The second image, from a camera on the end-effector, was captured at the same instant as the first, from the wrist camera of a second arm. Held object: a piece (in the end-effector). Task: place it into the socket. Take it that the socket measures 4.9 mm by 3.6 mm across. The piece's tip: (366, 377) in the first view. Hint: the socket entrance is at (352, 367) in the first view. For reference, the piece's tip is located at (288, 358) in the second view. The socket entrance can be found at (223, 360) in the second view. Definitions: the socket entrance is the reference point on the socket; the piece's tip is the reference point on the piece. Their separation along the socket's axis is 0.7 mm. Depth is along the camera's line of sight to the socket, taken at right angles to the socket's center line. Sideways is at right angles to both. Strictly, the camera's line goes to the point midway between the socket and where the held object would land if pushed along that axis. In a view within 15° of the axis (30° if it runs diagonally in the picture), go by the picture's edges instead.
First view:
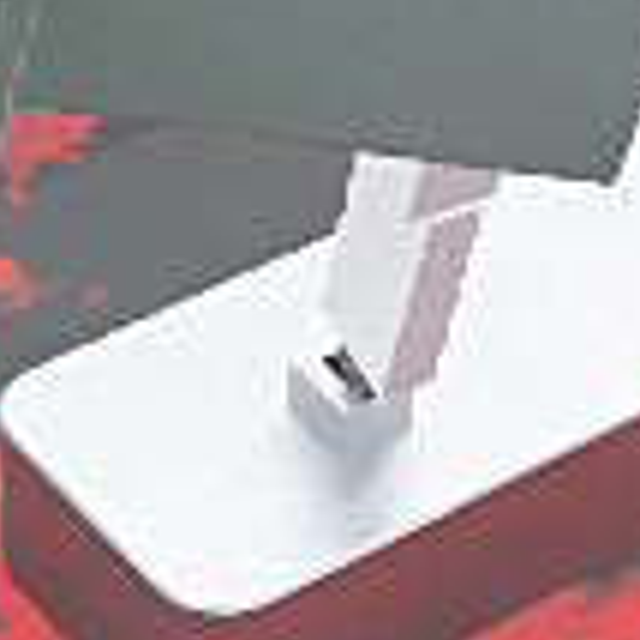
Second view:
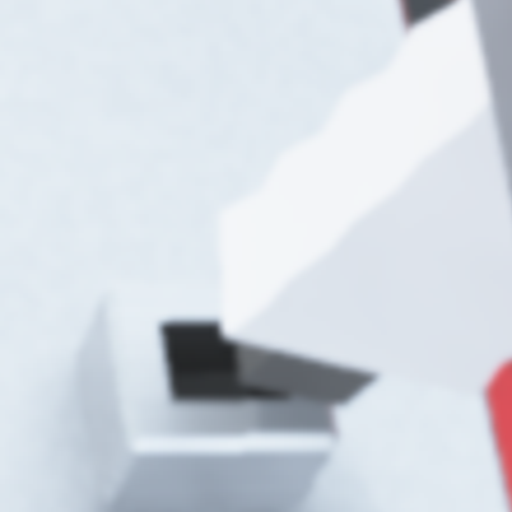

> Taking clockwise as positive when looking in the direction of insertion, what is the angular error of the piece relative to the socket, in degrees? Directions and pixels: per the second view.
8°

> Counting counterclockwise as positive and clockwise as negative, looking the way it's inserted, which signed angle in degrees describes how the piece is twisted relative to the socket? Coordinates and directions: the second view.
-8°

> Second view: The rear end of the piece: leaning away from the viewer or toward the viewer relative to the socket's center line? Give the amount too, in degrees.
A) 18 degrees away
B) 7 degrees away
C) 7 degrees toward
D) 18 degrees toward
B

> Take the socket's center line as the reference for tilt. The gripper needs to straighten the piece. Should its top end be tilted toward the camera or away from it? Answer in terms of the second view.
toward

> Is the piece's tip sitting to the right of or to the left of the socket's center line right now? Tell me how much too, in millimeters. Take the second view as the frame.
Right, 2 mm

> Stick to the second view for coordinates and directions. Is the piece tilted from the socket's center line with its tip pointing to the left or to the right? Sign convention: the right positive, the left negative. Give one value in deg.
-12

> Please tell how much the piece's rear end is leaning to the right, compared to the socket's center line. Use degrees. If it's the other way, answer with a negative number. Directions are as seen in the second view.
+12
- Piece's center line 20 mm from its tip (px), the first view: (409, 223)
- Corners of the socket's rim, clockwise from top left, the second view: (157, 320), (275, 318), (291, 400), (170, 403)
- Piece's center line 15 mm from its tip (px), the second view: (486, 184)
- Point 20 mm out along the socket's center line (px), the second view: (359, 104)
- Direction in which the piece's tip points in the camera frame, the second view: [-0.40, 0.55, 0.74]
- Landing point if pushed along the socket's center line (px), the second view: (283, 366)
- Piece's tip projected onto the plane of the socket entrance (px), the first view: (366, 383)
